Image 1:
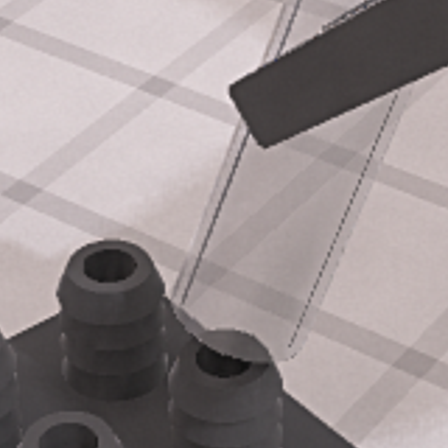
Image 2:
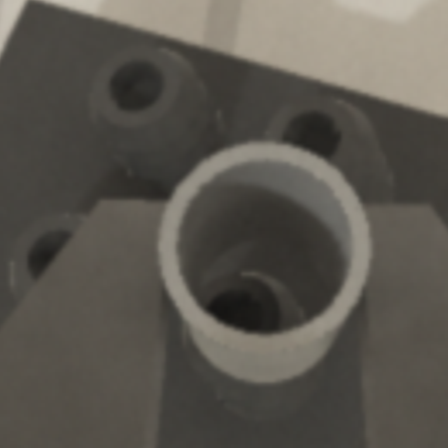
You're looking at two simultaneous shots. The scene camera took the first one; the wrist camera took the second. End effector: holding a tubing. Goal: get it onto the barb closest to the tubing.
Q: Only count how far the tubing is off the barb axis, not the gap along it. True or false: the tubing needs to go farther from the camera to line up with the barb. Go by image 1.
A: False

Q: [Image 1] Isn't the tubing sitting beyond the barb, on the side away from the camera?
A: Yes

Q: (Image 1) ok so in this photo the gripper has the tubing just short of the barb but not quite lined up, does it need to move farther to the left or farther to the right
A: farther to the left

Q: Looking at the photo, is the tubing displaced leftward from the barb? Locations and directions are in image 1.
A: No

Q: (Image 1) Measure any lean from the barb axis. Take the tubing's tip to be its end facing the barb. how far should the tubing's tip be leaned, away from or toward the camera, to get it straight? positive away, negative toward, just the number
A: +4°

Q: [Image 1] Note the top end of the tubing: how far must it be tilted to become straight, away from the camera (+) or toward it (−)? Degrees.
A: -4°

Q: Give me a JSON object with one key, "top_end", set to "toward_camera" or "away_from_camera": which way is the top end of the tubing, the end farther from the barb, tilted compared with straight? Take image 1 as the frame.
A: {"top_end": "away_from_camera"}

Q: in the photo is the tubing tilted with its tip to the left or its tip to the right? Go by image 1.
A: left

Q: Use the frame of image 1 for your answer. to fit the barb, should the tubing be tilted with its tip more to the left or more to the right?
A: right
